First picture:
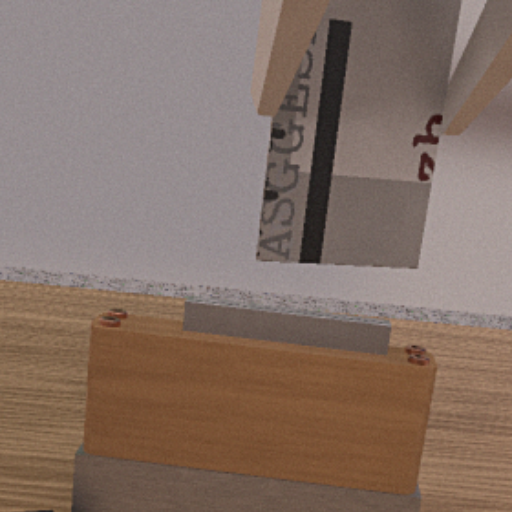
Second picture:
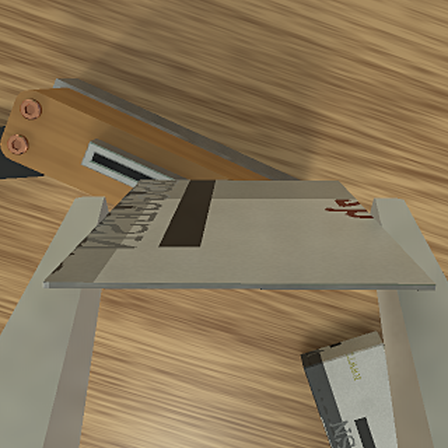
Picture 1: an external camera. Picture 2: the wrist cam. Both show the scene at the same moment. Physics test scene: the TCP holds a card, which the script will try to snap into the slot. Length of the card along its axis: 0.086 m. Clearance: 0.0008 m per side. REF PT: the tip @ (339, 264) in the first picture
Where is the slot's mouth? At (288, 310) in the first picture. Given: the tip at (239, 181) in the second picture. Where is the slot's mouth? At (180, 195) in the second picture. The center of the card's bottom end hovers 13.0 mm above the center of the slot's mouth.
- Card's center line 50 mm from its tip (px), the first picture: (363, 90)
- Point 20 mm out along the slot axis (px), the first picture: (297, 241)
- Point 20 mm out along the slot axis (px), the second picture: (172, 209)
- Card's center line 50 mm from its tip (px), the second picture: (239, 224)
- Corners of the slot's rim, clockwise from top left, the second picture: (94, 152), (267, 229), (263, 237), (90, 160)
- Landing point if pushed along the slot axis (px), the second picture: (239, 174)
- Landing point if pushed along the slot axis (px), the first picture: (333, 306)

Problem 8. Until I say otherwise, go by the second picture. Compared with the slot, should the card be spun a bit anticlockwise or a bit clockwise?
clockwise

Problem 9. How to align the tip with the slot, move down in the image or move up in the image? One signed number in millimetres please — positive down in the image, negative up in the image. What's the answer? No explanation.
6

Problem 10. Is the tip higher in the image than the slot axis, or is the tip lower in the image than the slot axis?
Higher
